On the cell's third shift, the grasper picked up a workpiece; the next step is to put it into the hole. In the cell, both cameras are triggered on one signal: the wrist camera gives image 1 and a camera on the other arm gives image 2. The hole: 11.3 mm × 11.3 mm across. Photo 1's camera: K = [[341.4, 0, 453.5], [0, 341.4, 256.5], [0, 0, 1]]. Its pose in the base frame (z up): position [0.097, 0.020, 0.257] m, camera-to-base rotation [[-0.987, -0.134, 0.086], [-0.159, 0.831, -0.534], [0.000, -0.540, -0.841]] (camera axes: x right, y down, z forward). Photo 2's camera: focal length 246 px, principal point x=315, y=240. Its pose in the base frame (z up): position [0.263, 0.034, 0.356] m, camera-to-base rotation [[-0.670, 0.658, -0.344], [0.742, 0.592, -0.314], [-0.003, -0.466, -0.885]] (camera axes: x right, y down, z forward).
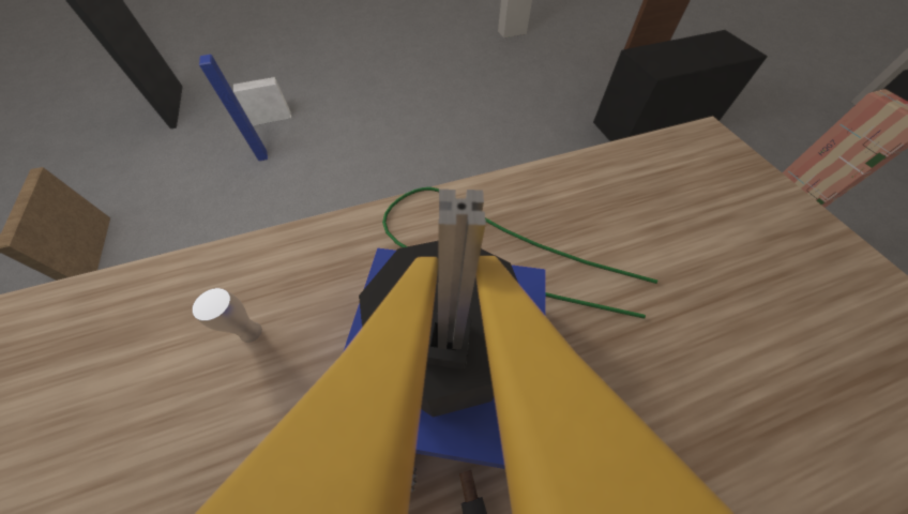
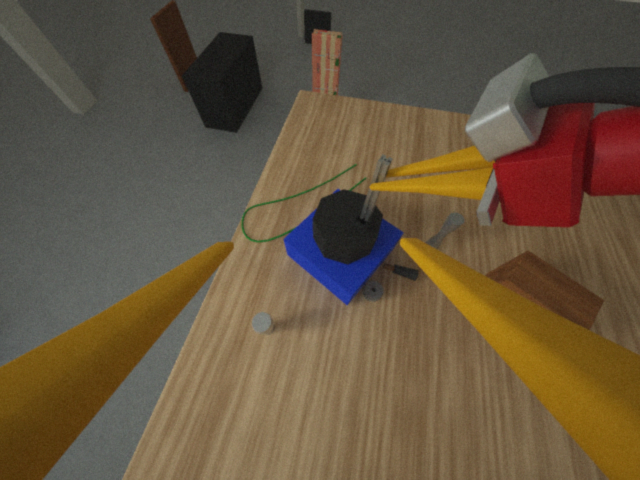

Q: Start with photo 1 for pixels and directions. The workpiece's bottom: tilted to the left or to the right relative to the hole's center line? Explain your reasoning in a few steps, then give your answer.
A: Bottom at x=449, y=337
50 mm back along its center line: x=454, y=282
If it were straight, that would be at x=447, y=281
The difference has a component of 6.9 px to the right
At about 3.25 px/mm, that's 6.9 / 3.25 = 2.1 mm
Its back end leans asin(2.1 / 50) = 2° that way, so its bottom points to the left
Answer: Left

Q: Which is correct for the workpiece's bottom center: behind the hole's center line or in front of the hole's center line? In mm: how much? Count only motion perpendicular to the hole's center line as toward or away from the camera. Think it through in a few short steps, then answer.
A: Photo 1: bottom at x=449, y=337, hole at x=445, y=336
Photo 2: bottom at x=365, y=216, hole at x=362, y=219
Let g be the gap along the axis, d the offset away from photo 1's camera, and s the offset to the right in photo 1
s ≈ 1.9 mm
In photo 1 it looks -0.6 mm out along the axis: 0.34 g + 0.94 d - 0.02 s = -0.6
In photo 2 it looks 3.4 mm out along the axis: 0.56 g + 0.15 d + 0.81 s = 3.4
Solving: g = 3.9 mm, d = -2.0 mm
Answer: In front, 2.0 mm

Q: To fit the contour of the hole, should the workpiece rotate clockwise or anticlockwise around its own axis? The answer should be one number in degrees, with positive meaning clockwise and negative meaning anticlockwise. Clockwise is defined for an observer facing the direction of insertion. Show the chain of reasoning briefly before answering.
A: Across its bottom, its midline runs from x=437, y=337 to x=461, y=337
Matched to the hole, that would run from x=438, y=335 to x=460, y=339
So it's rolled about 9° anticlockwise
Answer: 9

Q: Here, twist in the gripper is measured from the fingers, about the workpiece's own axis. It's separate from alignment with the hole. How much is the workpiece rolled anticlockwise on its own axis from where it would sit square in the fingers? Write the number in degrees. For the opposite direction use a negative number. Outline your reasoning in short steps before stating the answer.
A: Across its bottom, its midline runs from x=437, y=337 to x=461, y=337
Square in the fingers, that would run from x=437, y=337 to x=461, y=337
So it's rolled about 0°
Answer: 0

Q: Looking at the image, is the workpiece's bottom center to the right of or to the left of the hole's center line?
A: Right
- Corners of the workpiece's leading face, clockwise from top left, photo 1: x=437, y=326, x=460, y=326, x=461, y=348, x=437, y=348
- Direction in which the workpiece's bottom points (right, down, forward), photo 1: [-0.04, 0.54, 0.84]
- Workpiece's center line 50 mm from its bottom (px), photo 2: x=375, y=187
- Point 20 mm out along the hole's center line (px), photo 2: x=365, y=209
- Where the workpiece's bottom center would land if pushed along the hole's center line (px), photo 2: x=364, y=218
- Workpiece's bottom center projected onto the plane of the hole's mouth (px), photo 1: x=449, y=340

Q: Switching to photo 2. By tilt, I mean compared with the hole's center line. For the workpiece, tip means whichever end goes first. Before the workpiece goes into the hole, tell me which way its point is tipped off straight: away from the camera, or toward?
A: Toward

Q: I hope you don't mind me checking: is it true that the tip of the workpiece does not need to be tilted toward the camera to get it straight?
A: Yes

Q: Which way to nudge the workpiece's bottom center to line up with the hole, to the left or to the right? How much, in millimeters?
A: Left, 2.3 mm

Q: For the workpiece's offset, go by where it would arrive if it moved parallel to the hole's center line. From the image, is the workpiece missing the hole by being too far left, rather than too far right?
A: No
